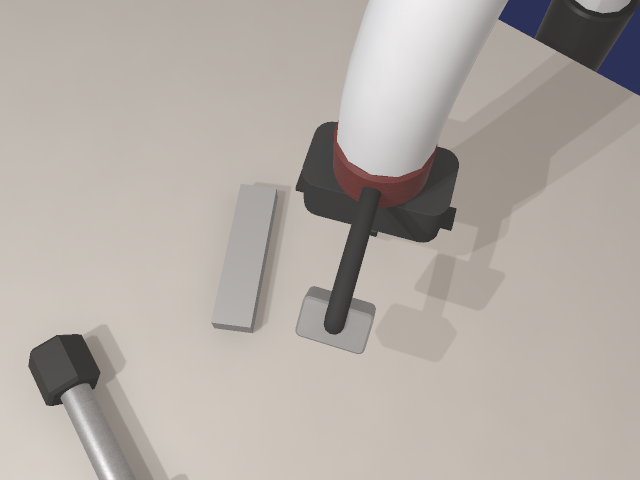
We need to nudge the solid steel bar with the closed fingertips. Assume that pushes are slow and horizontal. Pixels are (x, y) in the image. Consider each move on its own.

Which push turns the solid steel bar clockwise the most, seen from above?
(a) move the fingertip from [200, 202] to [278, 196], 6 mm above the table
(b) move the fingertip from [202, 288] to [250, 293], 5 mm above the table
(a)

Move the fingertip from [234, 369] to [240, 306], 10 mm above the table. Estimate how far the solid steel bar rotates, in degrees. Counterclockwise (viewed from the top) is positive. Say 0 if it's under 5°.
0

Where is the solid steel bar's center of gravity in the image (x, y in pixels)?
[246, 255]

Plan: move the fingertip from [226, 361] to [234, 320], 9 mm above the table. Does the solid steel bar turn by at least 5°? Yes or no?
No

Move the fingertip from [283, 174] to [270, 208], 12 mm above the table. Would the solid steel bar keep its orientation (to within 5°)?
Yes

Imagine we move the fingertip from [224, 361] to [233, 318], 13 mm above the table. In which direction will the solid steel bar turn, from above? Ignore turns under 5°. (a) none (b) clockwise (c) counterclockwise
a

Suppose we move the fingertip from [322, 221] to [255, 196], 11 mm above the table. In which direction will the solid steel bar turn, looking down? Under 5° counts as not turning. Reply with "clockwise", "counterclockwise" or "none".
counterclockwise

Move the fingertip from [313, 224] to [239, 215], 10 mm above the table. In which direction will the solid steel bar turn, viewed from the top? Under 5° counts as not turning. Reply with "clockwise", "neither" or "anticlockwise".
anticlockwise

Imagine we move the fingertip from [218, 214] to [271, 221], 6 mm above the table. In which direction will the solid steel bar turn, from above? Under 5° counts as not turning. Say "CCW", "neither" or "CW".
CW

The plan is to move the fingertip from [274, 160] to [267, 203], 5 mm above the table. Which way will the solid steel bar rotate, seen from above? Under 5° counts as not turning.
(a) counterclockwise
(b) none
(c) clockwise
b
